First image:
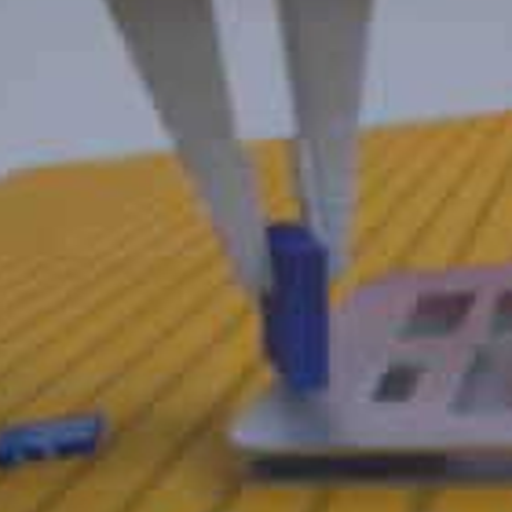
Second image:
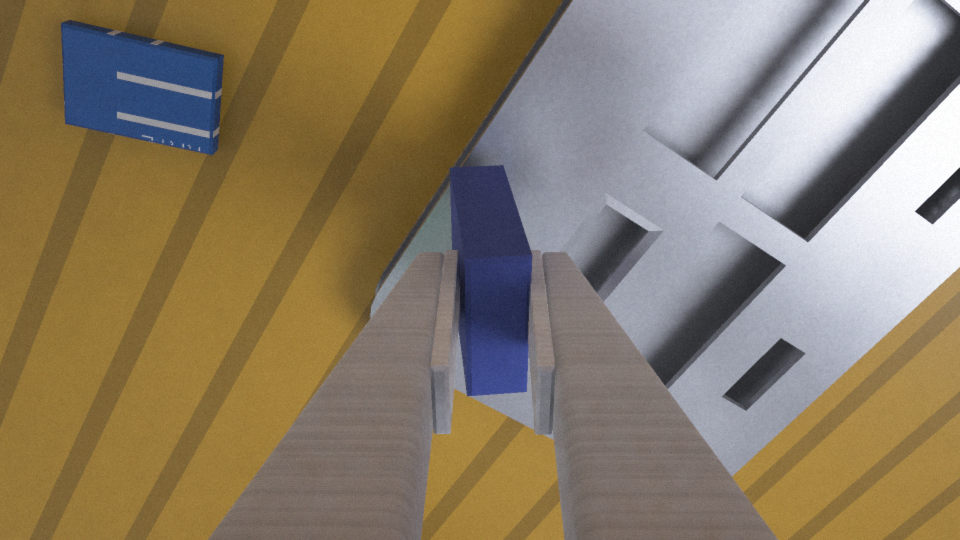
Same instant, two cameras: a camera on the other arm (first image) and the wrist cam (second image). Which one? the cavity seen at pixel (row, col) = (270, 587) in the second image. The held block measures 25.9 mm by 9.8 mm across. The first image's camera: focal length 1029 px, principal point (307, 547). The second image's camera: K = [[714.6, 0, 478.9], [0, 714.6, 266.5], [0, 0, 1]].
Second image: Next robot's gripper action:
Swing the held block's back end 5 degrees left and 5 degrees toward the camera, pivoting on its leading end. Roll it 33 degrees clockwise, as seen from its back end. Move the held block 20 mm right and 15 mm away from the camera. Then push it straight in.
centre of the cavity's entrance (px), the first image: (397, 377)
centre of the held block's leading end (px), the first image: (295, 372)
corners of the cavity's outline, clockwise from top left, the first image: (388, 359), (429, 357), (407, 398), (363, 399)
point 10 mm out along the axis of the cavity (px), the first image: (393, 337)
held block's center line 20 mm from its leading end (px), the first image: (292, 292)
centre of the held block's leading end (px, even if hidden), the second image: (476, 227)
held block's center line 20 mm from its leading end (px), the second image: (488, 284)
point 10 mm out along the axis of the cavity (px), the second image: (594, 295)
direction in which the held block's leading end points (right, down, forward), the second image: [-0.10, -0.52, 0.85]
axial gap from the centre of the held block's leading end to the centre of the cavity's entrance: 3 mm
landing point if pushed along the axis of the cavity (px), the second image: (476, 220)
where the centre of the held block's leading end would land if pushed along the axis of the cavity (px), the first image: (297, 385)
